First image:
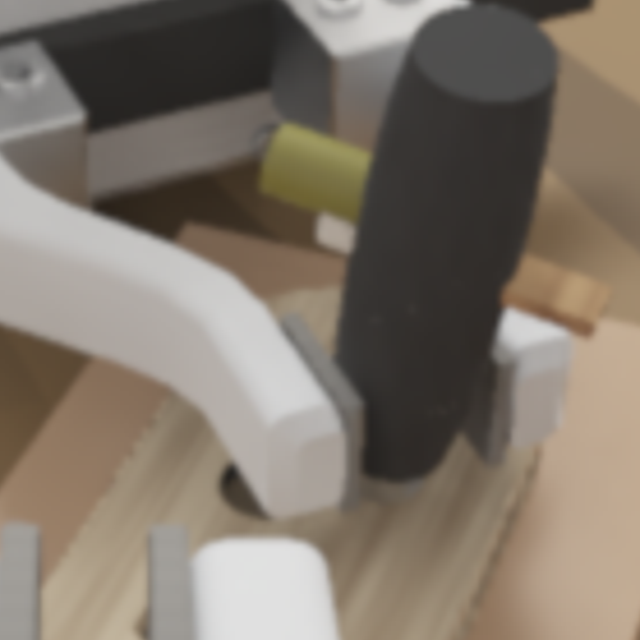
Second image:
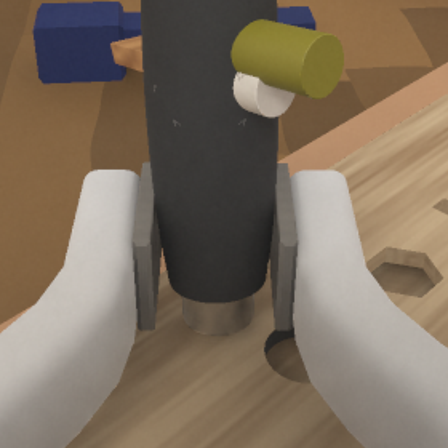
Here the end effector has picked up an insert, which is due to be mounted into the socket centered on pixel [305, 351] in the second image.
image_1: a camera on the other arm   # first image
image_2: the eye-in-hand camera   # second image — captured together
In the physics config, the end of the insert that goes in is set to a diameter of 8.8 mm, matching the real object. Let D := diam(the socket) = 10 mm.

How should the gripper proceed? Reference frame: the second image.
Swing the insert's top 3° right and 10° towards the camera, pivoting on its tip. Move the insert 10.7 mm right and 3.3 mm towards the camera. Then push it straight in.
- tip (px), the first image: [380, 470]
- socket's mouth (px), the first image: [267, 484]
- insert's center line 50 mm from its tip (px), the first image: [476, 85]
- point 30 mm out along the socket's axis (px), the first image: [269, 242]
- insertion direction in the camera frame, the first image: [0.05, 0.73, 0.69]
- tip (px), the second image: [218, 315]
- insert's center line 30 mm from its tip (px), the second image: [211, 82]
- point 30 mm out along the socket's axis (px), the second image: [323, 138]
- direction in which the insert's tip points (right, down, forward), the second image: [0.02, 0.93, 0.37]
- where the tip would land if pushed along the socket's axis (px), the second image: [218, 326]
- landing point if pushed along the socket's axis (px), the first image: [380, 482]

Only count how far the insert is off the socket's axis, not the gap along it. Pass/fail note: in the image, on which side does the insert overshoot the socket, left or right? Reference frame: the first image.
Right

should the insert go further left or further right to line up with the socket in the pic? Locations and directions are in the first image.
further left
